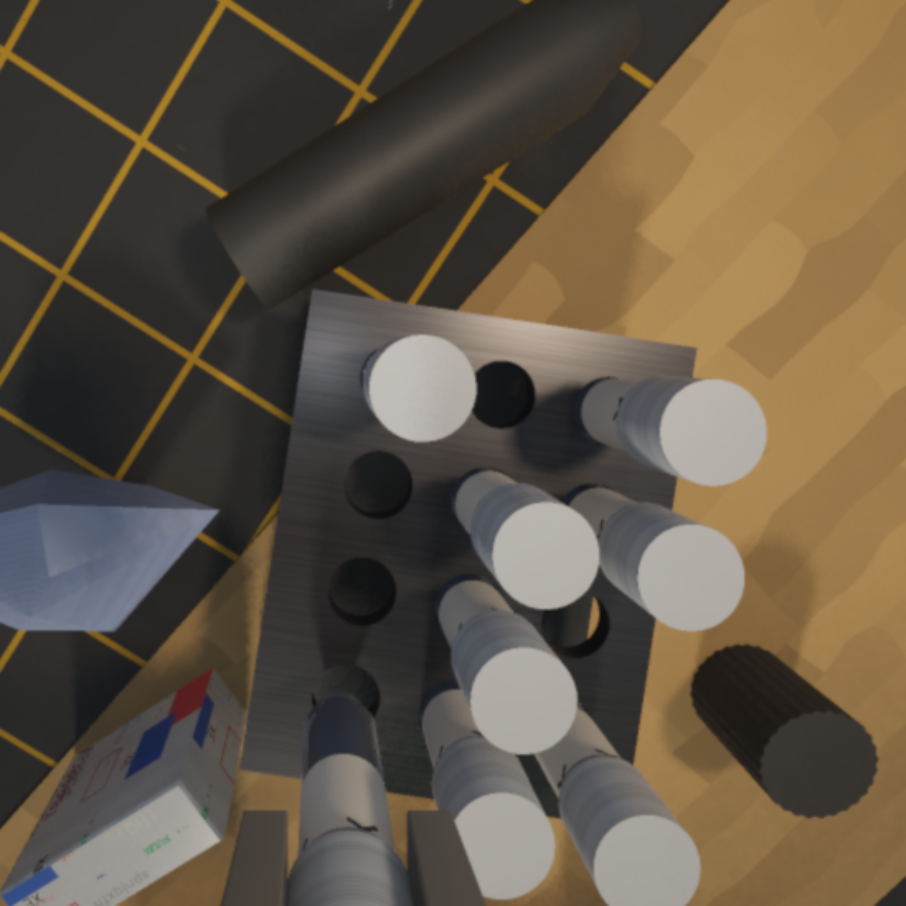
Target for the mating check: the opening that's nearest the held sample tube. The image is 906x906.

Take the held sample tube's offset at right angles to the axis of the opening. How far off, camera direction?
1.4 mm too close to the camera.
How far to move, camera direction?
1.4 mm away from the camera.
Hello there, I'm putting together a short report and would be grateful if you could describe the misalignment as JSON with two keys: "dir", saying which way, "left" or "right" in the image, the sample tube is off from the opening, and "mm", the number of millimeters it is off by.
{"dir": "left", "mm": 1.7}
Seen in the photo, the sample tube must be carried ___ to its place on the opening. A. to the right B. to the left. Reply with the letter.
A
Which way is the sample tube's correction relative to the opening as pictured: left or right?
Right
